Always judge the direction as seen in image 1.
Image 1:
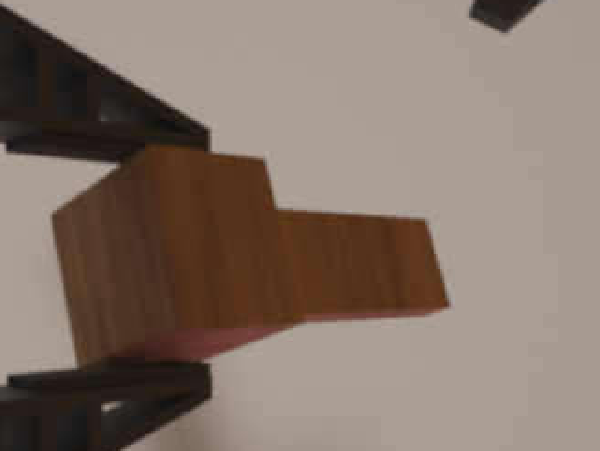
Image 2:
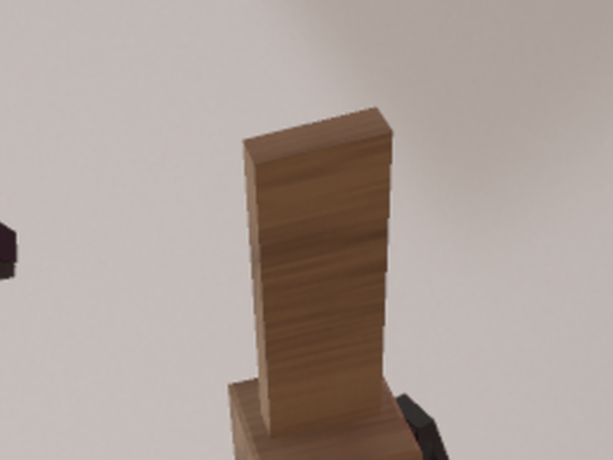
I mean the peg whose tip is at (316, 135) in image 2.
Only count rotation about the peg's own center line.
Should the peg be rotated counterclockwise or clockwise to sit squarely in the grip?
Clockwise
